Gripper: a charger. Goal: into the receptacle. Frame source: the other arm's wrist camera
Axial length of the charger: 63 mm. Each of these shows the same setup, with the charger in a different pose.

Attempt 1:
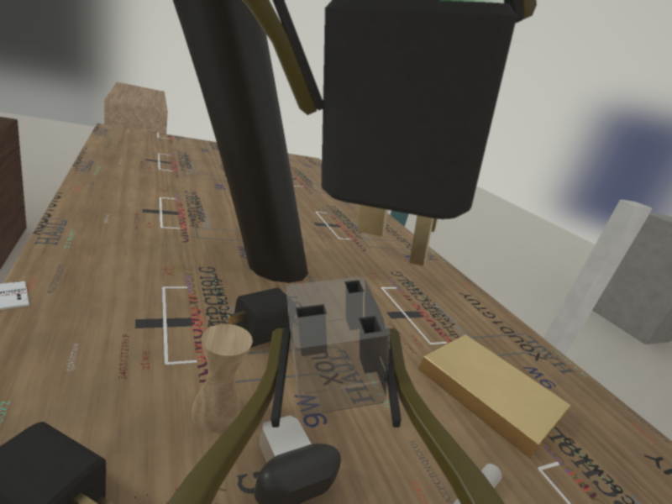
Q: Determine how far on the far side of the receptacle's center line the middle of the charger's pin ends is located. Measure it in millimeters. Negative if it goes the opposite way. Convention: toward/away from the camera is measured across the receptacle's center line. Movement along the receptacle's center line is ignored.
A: +8

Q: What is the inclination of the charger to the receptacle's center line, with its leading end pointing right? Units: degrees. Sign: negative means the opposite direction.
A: -4

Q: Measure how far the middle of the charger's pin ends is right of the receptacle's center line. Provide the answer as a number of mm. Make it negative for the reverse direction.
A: +19

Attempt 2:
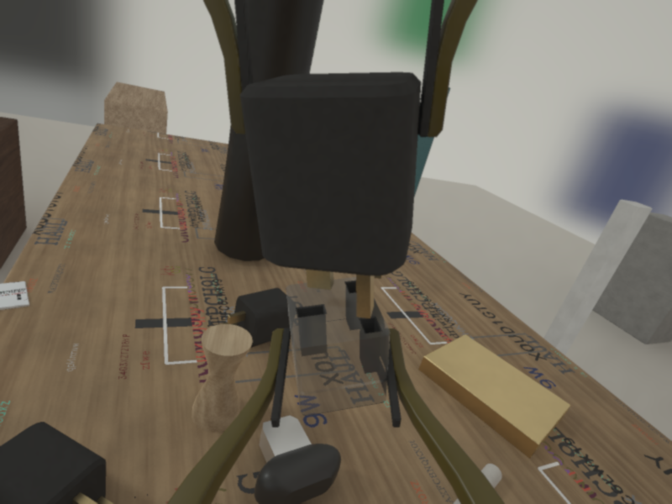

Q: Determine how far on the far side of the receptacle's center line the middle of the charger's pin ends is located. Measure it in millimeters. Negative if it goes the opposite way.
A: +2

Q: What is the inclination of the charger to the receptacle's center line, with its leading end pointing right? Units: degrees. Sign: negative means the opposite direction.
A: +1

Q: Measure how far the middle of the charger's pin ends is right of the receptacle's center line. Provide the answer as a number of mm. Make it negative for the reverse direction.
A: +3

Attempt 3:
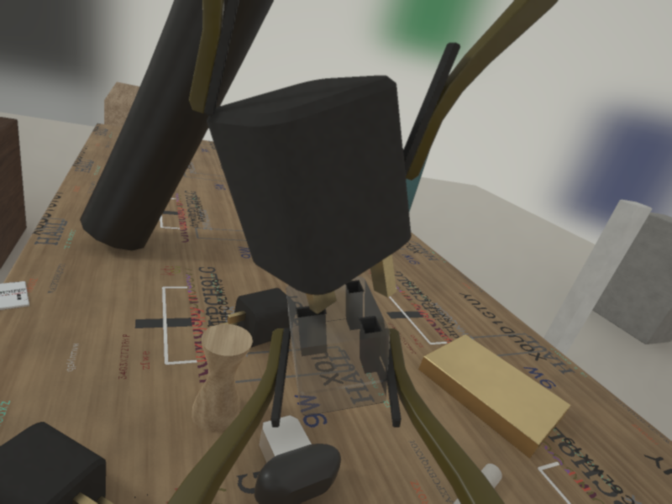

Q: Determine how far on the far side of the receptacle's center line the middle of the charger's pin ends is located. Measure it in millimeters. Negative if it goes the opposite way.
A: +1

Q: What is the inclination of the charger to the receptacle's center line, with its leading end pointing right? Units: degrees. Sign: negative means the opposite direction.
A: +9

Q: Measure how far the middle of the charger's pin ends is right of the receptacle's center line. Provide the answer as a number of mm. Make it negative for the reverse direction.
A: +3

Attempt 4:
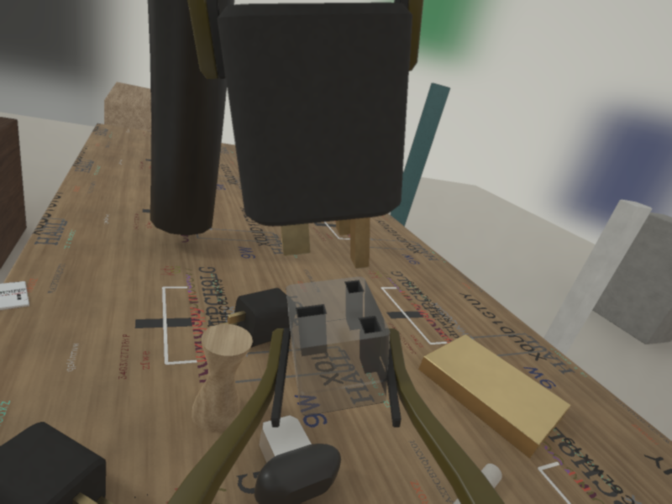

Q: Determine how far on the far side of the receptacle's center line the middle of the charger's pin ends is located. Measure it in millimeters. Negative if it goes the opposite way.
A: +1

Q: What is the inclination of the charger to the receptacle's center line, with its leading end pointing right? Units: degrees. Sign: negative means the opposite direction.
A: 0

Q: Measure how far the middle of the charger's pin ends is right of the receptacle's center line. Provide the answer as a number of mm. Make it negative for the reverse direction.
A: -3

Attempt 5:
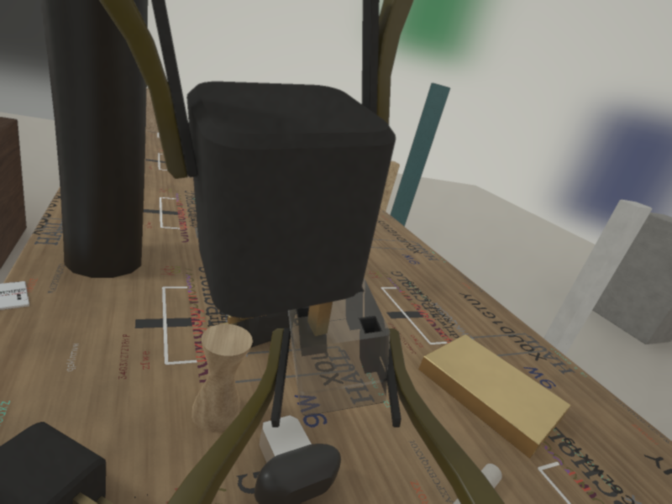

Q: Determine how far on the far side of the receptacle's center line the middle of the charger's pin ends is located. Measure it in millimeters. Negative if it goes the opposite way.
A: -4

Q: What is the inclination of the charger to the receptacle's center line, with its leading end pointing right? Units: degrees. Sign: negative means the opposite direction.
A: -8

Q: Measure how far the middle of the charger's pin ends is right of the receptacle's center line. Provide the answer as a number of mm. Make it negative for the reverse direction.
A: -18

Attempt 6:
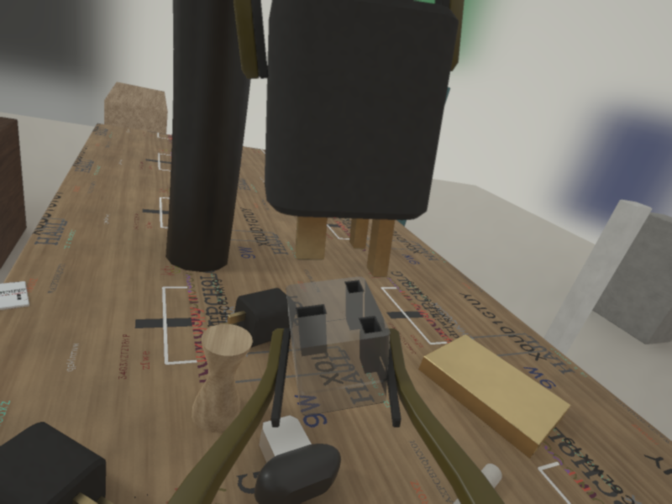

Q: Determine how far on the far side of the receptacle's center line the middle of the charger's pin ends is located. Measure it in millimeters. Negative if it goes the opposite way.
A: -5

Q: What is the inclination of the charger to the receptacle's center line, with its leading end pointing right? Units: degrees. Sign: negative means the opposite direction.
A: -6

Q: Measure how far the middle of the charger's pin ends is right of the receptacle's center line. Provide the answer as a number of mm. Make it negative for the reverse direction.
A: +1

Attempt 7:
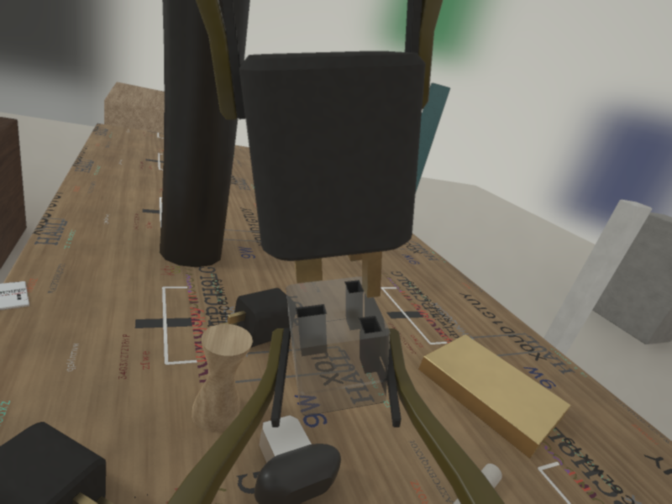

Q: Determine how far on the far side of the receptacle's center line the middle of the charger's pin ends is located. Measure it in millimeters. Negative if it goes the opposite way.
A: 0

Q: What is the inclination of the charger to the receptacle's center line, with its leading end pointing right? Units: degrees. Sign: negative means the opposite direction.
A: 0

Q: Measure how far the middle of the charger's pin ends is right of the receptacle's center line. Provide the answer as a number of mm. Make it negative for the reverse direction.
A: 0
